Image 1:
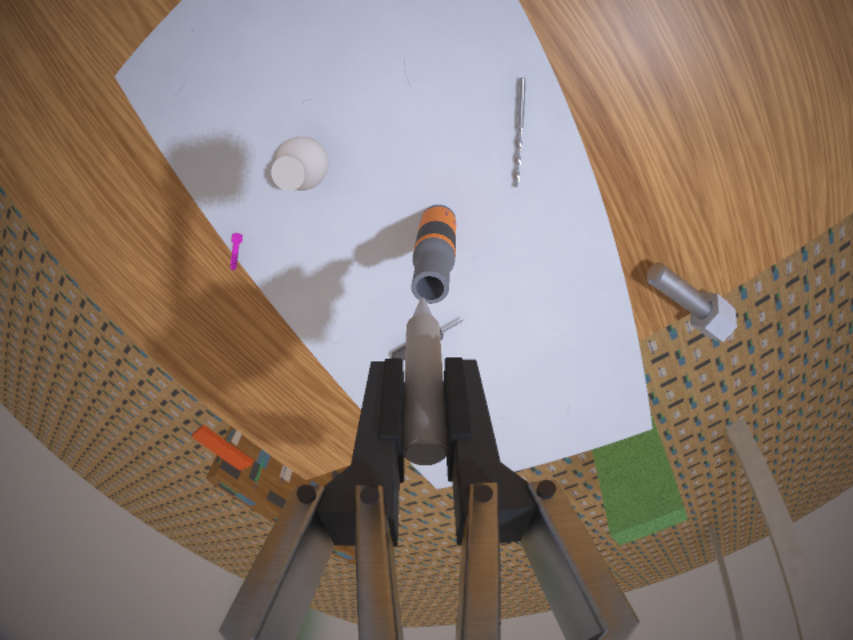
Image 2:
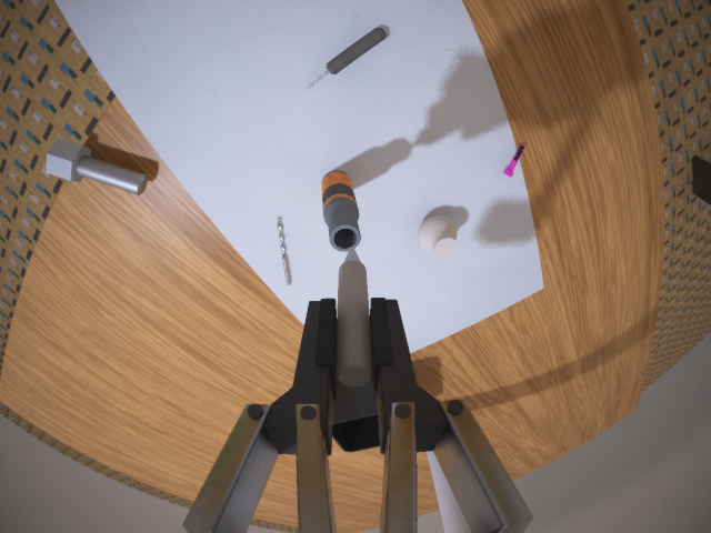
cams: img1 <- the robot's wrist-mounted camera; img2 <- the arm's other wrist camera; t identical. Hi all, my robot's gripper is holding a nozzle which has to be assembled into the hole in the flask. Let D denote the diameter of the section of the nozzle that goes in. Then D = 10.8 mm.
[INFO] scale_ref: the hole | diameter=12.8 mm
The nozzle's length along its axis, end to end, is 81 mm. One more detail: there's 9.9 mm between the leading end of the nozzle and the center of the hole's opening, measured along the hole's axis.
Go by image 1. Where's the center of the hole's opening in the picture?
(430, 288)
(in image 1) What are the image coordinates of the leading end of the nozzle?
(422, 299)
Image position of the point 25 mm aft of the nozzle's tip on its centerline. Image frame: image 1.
(423, 334)
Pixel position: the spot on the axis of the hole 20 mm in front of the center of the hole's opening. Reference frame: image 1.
(426, 313)
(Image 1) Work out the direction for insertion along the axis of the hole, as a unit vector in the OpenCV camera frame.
[0.07, -0.59, 0.81]
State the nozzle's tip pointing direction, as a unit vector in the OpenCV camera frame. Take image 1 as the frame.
[-0.02, -0.59, 0.81]
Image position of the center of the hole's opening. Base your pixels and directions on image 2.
(345, 238)
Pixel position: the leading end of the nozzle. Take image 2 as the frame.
(352, 248)
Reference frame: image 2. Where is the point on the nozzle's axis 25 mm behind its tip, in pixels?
(352, 277)
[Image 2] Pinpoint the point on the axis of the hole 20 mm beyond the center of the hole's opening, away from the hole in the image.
(348, 259)
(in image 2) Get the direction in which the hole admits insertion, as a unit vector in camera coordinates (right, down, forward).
[-0.11, -0.58, 0.81]
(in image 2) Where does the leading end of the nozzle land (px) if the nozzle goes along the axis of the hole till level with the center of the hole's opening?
(350, 238)
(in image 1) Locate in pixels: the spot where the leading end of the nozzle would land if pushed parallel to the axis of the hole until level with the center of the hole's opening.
(424, 287)
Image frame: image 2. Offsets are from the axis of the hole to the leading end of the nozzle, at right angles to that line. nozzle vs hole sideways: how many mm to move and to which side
2.6 mm, left
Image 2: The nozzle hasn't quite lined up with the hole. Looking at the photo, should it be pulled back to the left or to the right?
It should be pulled back to the left.
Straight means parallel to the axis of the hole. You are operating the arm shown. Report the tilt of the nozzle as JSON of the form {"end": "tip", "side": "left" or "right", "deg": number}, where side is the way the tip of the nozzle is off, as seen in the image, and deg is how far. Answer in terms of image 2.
{"end": "tip", "side": "right", "deg": 5}
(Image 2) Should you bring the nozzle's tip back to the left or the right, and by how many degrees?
The left, 5°
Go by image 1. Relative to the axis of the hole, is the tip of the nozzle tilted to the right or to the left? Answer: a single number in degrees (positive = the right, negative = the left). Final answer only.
-5
